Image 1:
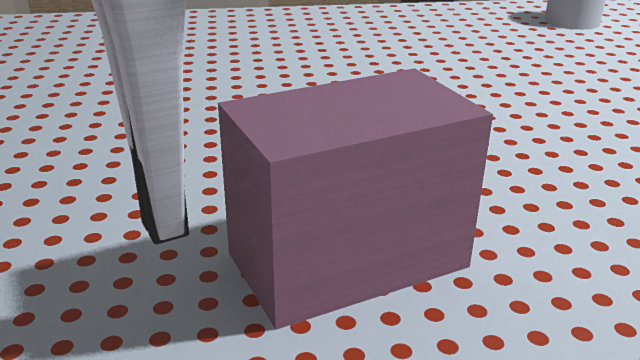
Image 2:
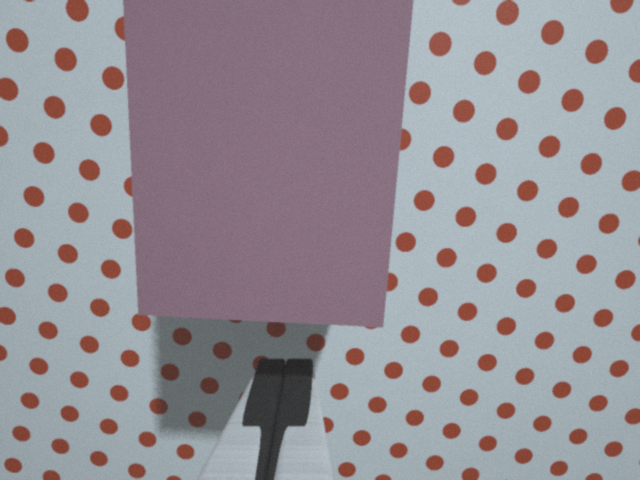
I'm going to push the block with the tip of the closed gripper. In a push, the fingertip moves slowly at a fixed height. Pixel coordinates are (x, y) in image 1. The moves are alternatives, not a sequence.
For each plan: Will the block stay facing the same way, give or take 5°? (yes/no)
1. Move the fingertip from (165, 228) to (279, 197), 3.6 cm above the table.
yes
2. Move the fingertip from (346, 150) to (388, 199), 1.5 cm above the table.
no
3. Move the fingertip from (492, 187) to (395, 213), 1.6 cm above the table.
yes
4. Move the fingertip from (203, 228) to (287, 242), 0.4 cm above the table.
no
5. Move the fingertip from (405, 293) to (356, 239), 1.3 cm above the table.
yes
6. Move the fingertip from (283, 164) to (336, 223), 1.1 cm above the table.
yes
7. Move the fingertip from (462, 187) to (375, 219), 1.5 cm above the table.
yes
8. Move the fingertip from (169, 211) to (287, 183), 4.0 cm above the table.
yes
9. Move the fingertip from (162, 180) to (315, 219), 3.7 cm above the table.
no
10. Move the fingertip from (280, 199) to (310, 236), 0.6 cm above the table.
no
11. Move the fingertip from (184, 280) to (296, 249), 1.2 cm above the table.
yes
